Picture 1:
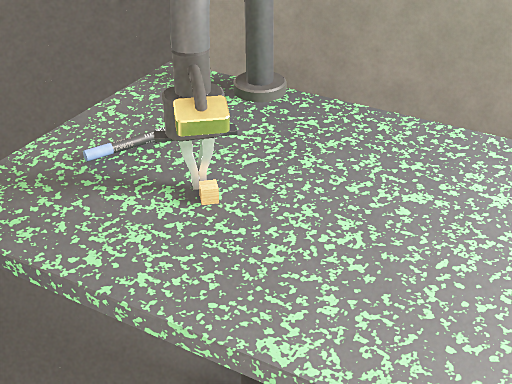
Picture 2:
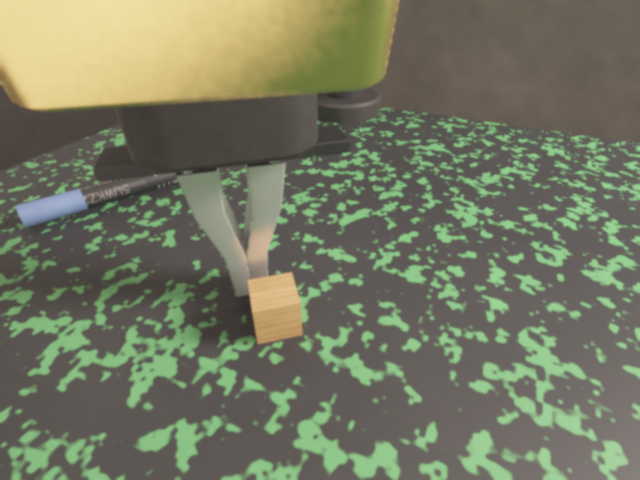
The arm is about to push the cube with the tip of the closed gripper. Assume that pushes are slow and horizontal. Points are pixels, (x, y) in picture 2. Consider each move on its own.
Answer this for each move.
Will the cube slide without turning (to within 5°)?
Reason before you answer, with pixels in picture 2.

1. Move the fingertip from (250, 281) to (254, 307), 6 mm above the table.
Center of mass: (275, 307)
Looking along the push, its line passes 10 mm right of the center of mass.
Pushing on the right turns it counterclockwise.
Answer: No.

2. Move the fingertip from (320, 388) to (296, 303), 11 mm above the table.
Center of mass: (275, 307)
Looking along the push, its line passes 11 mm right of the center of mass.
Pushing on the right turns it counterclockwise.
Answer: No.
